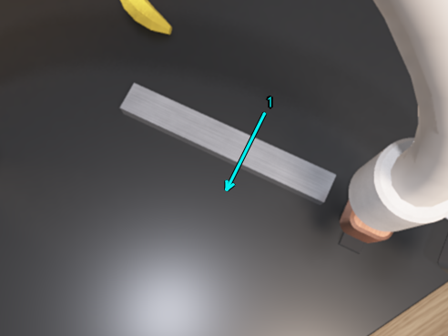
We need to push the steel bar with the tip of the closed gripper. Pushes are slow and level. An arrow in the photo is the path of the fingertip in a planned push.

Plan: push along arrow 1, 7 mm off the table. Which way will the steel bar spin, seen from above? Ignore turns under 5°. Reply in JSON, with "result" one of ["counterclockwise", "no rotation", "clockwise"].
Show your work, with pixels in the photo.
The push goes from (264, 113) to (226, 189).
In the photo, it goes mostly down.
The center of mass is at (225, 143).
The push's line passes right of the center of mass.
Pushing down, right of the center of mass, turns it clockwise.
Answer: {"result": "clockwise"}
